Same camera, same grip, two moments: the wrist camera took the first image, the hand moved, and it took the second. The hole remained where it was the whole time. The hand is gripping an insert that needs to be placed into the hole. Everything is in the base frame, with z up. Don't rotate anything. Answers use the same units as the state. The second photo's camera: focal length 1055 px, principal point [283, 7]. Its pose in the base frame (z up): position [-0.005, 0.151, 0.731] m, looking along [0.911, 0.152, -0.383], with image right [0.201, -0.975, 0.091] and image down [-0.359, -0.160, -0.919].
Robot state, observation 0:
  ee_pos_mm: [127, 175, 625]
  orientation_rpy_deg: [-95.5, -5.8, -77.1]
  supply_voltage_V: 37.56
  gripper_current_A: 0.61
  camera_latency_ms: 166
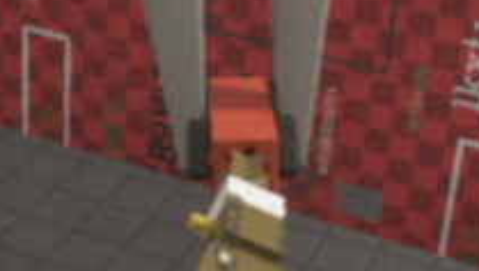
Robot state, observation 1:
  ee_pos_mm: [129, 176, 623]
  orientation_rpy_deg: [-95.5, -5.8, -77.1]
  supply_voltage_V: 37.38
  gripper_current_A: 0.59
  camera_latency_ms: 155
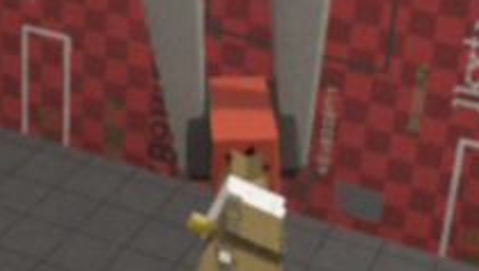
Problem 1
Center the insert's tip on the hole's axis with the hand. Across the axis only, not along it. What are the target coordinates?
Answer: [129, 176, 623]

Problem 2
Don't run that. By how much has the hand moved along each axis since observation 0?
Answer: [2, 1, -2]

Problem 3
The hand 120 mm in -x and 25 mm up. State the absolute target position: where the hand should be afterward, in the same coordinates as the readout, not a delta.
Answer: [9, 176, 648]
